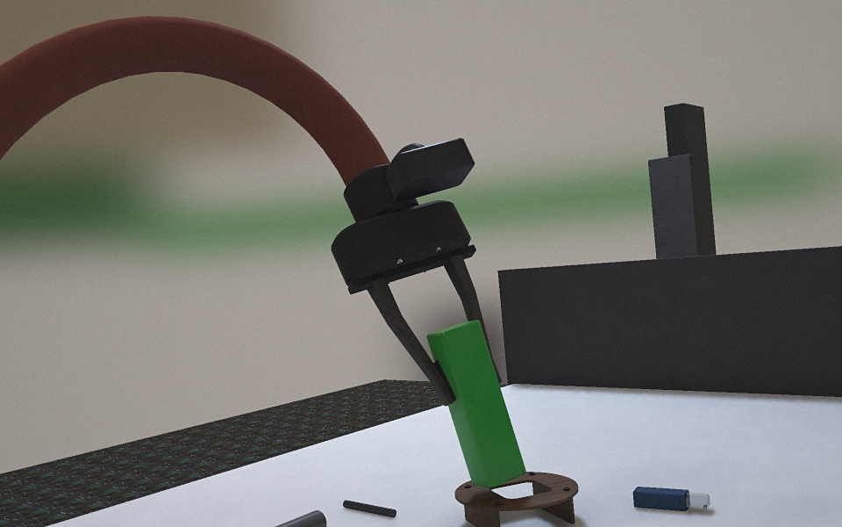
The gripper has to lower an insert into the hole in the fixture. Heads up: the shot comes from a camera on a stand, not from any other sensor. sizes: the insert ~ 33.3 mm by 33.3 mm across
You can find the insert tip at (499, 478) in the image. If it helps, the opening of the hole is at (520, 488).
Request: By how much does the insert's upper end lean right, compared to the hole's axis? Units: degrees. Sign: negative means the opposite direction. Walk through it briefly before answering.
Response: Leading end at (499, 478)
50 mm back along its center line: (479, 413)
If it were straight, that would be at (493, 411)
The difference has a component of 14.4 px left
At about 1.35 px/mm, that's 14.4 / 1.35 = 10.7 mm
Its upper end leans asin(10.7 / 50) = 12° that way, so its leading end points right
=> -12
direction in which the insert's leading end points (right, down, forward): [0.30, 0.95, -0.01]
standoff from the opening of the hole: 10.8 mm
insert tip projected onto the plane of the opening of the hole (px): (500, 492)
